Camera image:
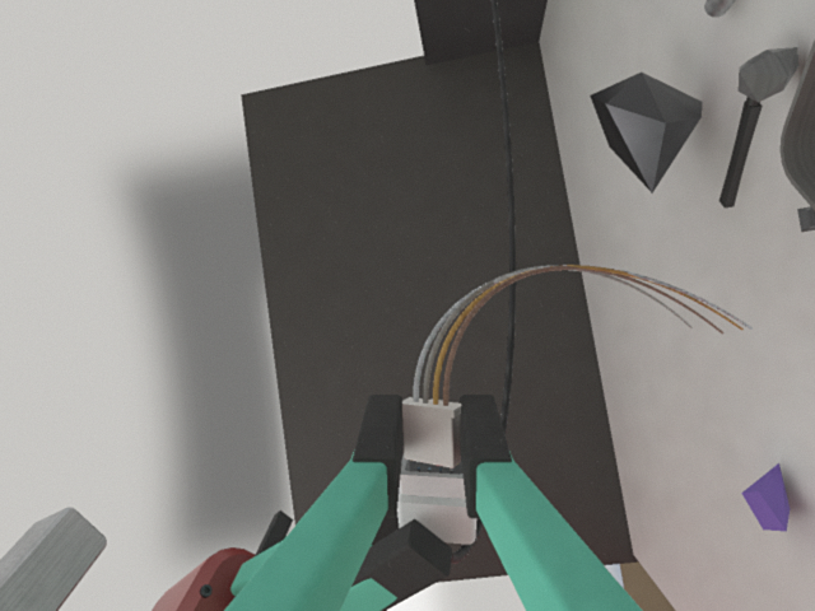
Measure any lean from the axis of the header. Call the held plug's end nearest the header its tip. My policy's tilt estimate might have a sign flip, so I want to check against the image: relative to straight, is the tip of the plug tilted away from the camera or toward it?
The tip is tilted toward the camera.
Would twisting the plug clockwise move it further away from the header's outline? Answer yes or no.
Yes
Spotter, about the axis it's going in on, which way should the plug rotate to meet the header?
Counterclockwise
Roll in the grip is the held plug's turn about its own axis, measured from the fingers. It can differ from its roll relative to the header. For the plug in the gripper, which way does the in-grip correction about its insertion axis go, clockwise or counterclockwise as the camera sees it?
counterclockwise
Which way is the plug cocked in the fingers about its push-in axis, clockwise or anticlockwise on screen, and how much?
clockwise, 30°
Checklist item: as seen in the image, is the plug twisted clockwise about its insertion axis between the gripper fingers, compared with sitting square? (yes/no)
Yes
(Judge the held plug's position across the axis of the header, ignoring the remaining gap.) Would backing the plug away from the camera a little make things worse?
No
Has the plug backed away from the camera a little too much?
No
